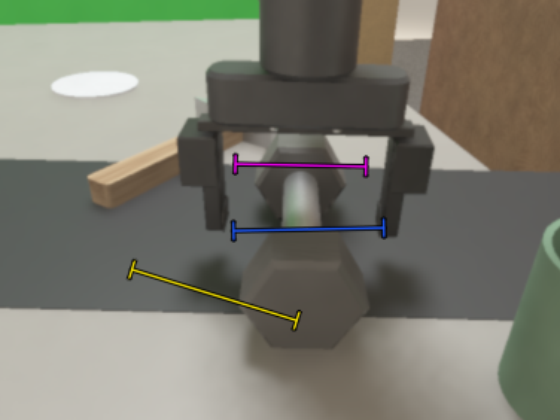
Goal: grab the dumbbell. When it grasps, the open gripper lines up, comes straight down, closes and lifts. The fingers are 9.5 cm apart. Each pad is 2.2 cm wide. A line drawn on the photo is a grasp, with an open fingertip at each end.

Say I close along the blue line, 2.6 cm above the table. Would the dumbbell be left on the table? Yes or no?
No
